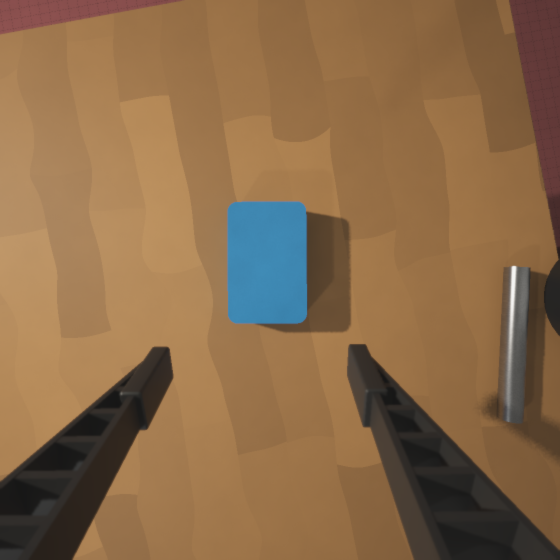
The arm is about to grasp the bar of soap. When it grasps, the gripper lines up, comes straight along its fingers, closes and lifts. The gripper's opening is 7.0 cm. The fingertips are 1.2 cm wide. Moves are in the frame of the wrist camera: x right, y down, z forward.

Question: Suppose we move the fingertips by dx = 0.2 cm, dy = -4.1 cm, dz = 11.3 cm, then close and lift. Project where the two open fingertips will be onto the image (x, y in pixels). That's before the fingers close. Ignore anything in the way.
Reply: [223, 268] and [318, 267]

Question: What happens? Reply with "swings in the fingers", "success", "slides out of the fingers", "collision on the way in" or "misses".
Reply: success

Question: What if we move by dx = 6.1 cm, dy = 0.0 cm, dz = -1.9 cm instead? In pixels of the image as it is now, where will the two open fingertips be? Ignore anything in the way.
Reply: [331, 375] and [536, 373]

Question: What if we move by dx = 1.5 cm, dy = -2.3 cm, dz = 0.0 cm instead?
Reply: [208, 305] and [384, 302]

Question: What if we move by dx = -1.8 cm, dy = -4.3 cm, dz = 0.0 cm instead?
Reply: [126, 255] and [301, 252]

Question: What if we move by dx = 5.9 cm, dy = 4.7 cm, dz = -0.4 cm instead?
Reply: [319, 485] and [500, 483]
